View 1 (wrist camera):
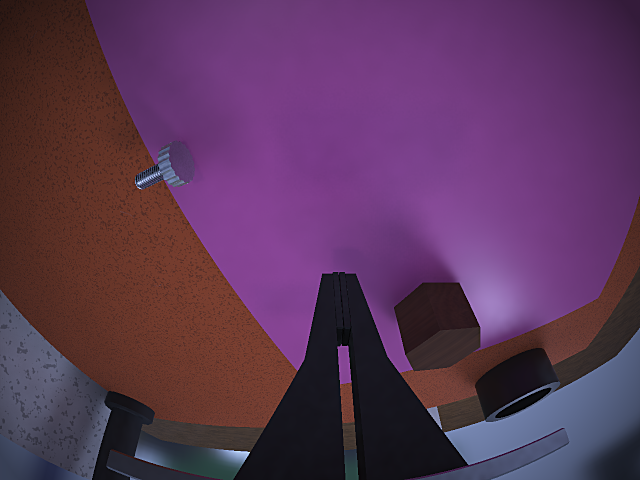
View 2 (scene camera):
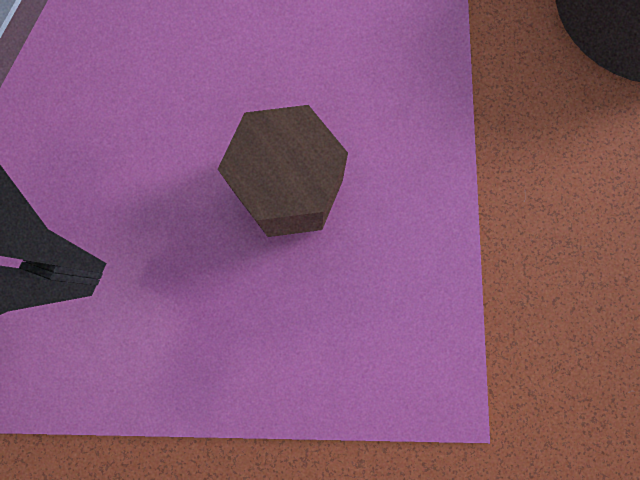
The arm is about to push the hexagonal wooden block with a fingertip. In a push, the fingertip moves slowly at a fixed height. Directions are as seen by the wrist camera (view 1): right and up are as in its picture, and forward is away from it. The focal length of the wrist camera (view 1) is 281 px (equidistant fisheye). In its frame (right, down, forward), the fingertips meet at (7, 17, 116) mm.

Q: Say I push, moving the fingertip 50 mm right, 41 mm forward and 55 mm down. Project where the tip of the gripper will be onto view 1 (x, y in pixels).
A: (413, 357)

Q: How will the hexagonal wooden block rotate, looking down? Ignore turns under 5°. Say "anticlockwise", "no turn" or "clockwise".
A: anticlockwise

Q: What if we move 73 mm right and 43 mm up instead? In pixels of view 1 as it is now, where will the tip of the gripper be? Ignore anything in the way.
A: (488, 185)

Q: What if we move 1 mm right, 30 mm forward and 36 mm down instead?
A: (334, 338)

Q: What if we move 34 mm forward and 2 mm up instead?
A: (333, 269)
